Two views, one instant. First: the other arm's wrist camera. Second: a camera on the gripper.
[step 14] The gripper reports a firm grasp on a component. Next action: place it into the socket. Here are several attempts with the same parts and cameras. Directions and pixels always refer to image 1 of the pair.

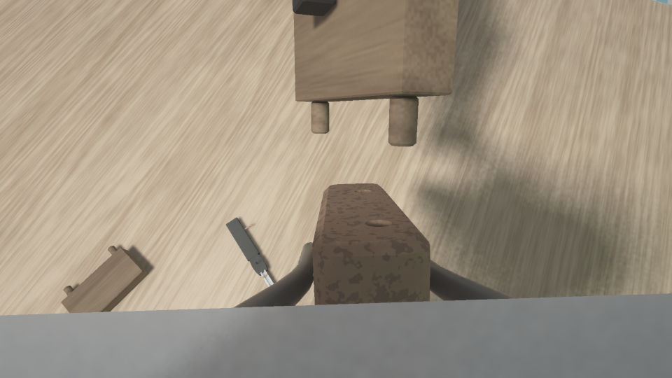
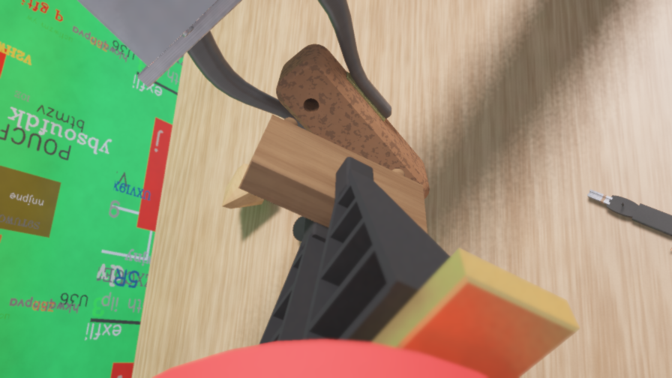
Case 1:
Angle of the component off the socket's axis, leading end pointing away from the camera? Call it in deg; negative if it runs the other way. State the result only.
3

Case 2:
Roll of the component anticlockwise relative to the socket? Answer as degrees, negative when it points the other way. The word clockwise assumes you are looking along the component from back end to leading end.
25
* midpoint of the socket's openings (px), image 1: (369, 203)
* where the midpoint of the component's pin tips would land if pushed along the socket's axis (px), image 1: (354, 209)

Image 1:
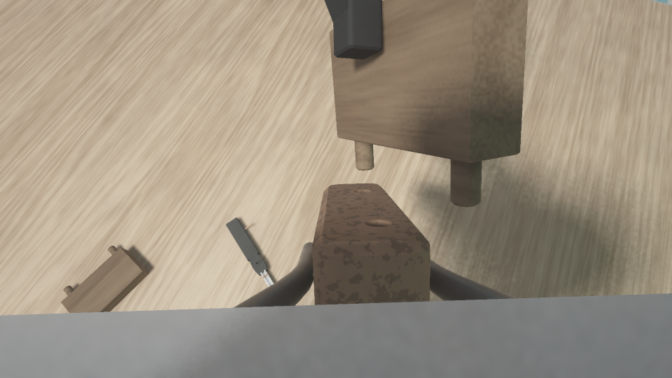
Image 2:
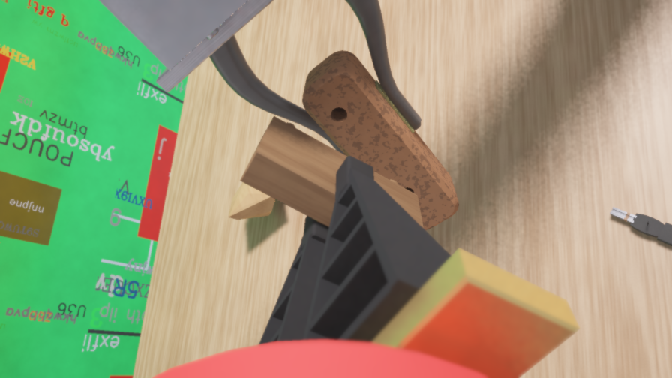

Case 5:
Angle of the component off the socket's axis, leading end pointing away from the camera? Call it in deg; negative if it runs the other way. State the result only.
6

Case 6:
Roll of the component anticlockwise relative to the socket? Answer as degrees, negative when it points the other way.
22
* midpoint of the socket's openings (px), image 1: (369, 203)
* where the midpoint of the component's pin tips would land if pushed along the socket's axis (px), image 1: (404, 210)

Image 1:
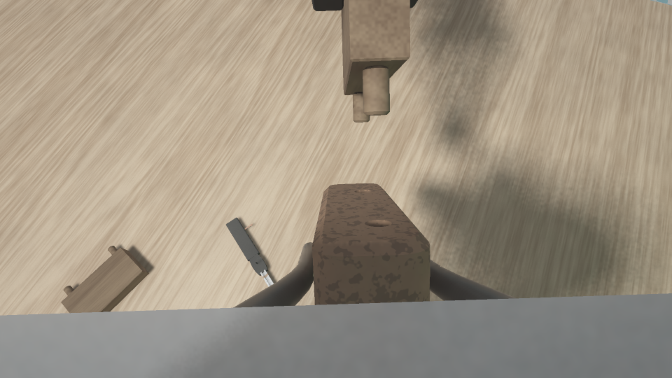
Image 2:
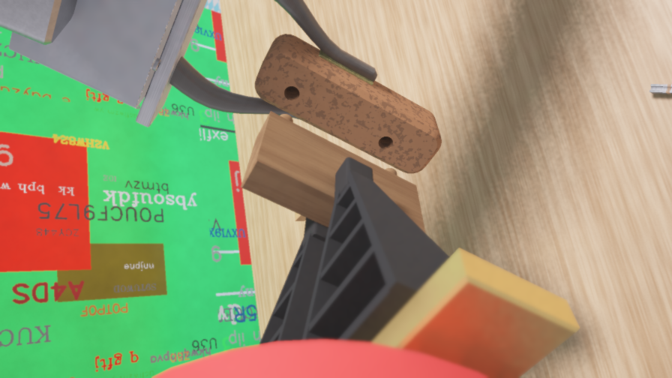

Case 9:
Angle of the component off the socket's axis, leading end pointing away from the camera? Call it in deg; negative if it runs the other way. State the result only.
0

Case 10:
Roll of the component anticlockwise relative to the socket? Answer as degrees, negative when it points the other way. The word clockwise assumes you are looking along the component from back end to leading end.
0
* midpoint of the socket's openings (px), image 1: (369, 203)
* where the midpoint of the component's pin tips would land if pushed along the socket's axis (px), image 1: (369, 203)

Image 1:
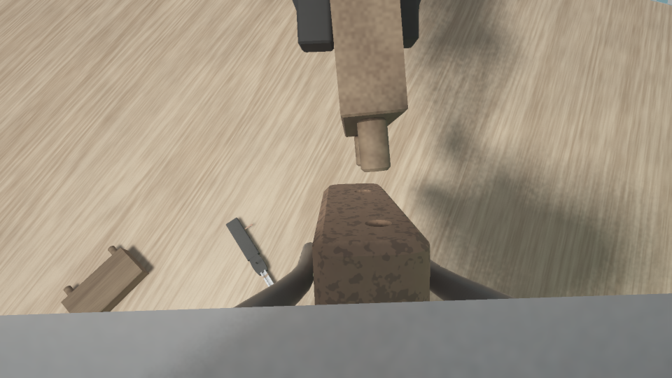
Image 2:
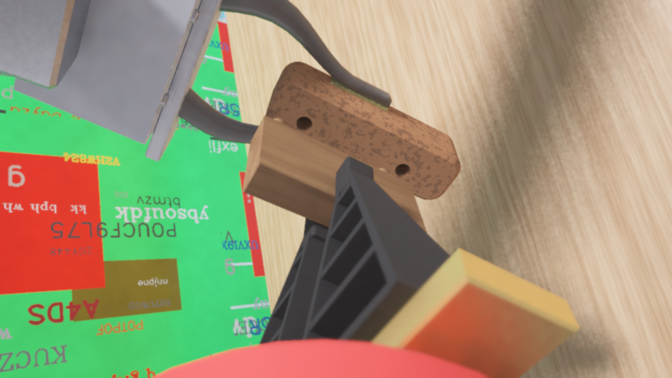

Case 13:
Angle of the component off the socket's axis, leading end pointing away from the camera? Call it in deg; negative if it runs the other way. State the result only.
-4

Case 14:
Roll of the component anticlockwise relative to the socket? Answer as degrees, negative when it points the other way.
-2
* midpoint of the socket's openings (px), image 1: (369, 203)
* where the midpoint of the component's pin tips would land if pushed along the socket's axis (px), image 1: (370, 211)
